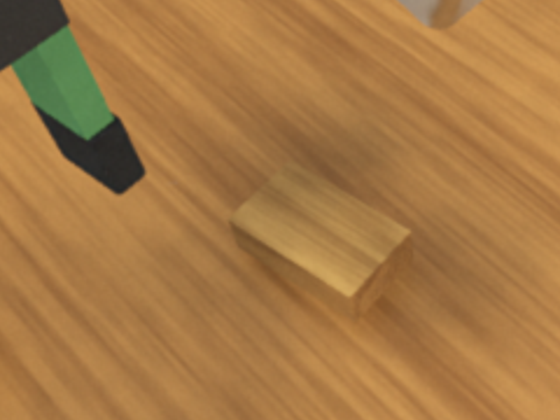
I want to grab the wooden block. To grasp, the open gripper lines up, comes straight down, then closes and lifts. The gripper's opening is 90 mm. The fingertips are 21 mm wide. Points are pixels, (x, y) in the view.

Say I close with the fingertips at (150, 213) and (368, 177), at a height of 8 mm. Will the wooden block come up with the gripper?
No.
